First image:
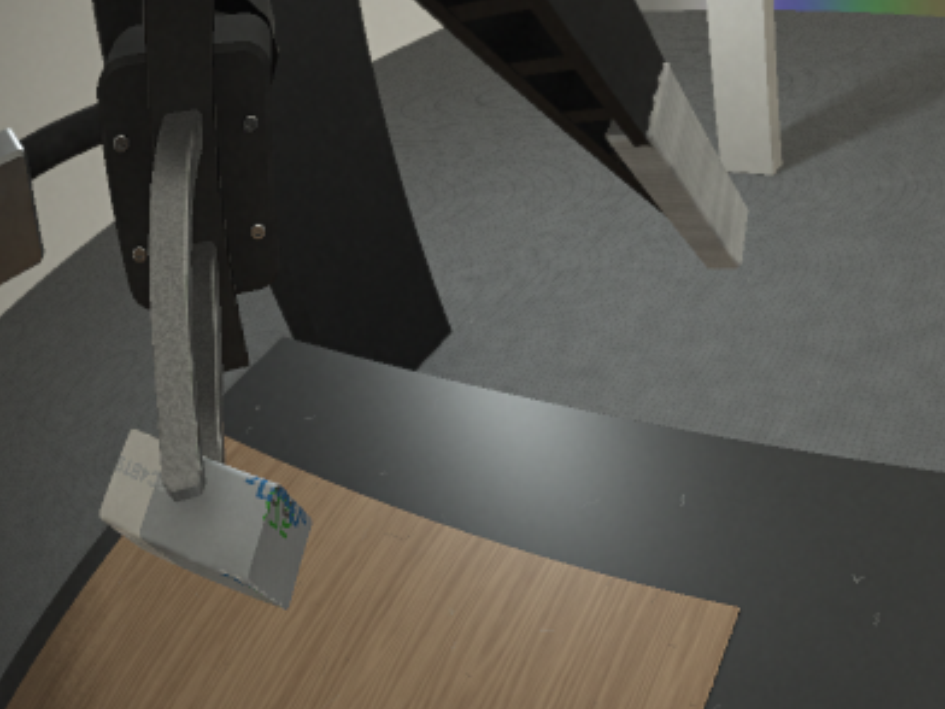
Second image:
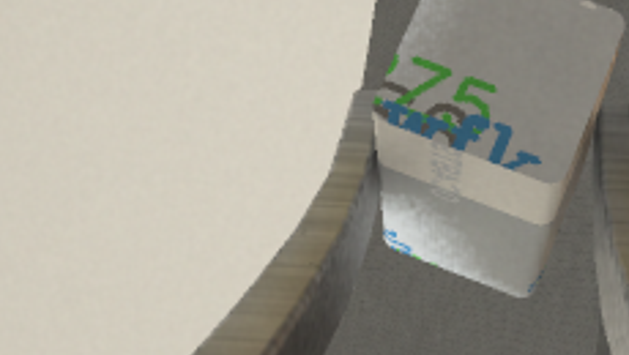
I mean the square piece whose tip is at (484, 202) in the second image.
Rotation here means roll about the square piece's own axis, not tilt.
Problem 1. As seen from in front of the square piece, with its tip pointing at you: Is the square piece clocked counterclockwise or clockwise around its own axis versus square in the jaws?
Counterclockwise

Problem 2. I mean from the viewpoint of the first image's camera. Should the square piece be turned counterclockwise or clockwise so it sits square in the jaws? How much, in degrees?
18° clockwise

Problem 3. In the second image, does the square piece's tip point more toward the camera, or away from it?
Away
